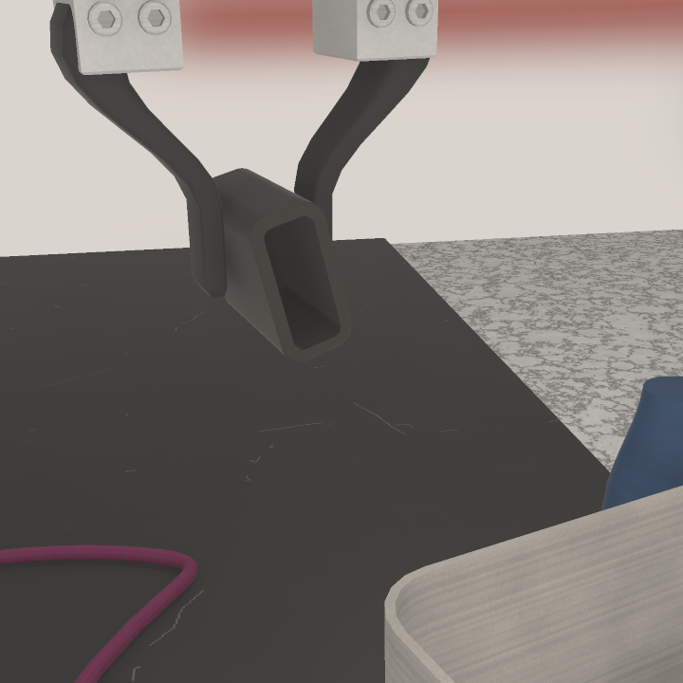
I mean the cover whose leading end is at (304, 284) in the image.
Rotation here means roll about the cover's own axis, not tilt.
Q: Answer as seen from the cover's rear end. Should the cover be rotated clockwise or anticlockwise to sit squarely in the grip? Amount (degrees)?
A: Anticlockwise, 14°
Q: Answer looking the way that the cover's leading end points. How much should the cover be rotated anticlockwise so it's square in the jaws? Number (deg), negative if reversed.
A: 14
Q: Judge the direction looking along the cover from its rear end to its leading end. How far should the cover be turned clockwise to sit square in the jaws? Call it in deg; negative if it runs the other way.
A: -14
